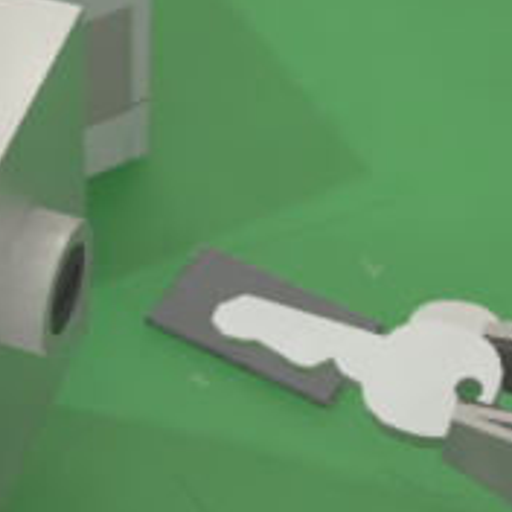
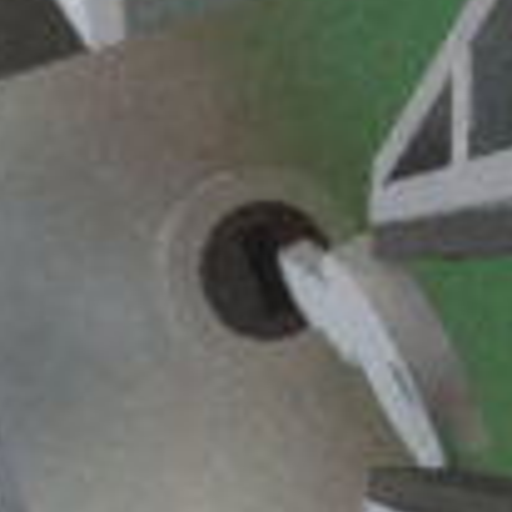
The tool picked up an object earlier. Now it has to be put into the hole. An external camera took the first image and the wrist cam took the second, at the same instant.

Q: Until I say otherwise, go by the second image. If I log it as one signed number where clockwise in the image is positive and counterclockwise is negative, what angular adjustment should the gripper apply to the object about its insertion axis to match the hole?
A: 9°
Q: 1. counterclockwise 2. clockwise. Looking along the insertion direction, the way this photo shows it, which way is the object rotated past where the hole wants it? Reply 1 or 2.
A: 1
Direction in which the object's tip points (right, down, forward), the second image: [-0.21, -0.20, 0.96]
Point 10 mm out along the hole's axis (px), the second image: (294, 269)
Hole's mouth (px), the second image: (267, 270)
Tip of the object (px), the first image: (216, 317)
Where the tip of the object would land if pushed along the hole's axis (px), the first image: (66, 275)
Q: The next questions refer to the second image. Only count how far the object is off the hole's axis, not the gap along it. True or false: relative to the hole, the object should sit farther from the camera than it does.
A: True
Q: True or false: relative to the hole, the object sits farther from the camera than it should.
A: False
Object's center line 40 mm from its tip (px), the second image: (427, 374)
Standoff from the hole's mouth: 23.9 mm
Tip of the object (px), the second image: (304, 283)
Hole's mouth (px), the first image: (67, 289)
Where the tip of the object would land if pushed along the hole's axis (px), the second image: (238, 284)
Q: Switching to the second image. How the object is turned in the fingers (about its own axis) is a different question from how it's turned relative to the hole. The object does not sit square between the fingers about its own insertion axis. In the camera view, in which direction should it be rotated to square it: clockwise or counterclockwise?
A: Clockwise
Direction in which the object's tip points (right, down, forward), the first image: [-0.86, -0.31, 0.41]
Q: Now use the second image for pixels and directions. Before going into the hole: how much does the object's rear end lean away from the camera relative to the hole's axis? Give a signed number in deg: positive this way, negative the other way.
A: -4
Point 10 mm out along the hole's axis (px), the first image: (129, 306)
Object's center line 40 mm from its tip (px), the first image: (472, 397)
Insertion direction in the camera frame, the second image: [-0.28, -0.04, 0.96]
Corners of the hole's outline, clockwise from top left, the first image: (78, 259), (78, 274), (57, 318), (56, 304)
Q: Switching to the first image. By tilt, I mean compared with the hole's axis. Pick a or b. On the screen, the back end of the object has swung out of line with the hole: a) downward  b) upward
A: a
